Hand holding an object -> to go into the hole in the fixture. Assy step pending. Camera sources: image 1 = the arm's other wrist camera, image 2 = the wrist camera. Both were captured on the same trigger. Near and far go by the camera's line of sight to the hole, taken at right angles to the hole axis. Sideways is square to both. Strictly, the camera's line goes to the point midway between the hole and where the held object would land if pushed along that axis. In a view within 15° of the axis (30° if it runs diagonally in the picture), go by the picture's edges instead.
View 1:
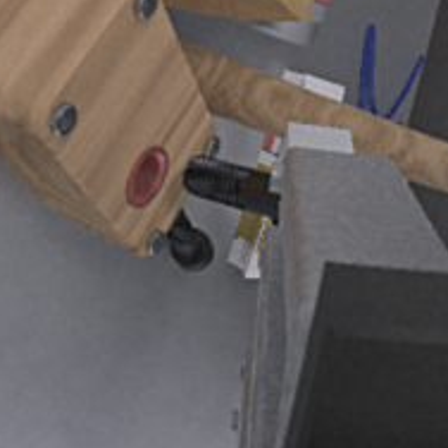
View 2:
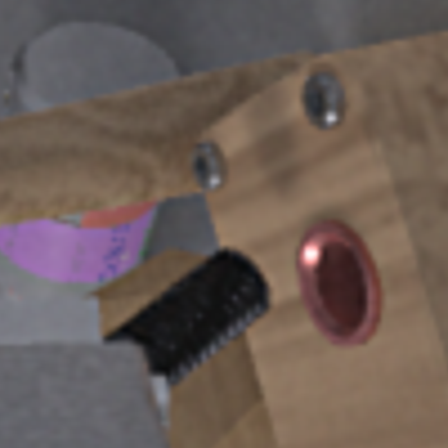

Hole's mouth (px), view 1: (149, 178)
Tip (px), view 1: (195, 174)
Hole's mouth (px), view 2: (334, 285)
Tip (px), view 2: (244, 279)
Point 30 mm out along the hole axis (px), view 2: (114, 346)
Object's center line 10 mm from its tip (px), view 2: (186, 325)
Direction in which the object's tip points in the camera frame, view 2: [0.74, -0.45, 0.49]
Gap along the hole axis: 7.9 mm
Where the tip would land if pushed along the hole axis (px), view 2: (296, 265)
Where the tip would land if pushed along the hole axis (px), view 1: (168, 162)
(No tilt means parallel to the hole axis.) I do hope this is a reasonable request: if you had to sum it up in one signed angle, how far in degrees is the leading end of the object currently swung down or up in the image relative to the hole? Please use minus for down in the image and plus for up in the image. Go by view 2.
+20°
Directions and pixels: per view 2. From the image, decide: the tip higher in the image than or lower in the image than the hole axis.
Higher
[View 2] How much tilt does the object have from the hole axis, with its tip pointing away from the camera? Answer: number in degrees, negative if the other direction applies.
2
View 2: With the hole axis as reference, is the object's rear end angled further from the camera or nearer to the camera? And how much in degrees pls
2 deg nearer
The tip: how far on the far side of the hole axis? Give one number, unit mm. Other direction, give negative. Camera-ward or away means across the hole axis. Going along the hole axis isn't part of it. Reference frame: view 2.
6.8
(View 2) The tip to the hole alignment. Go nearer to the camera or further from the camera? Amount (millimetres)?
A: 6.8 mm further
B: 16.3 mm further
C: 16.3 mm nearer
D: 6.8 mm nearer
D
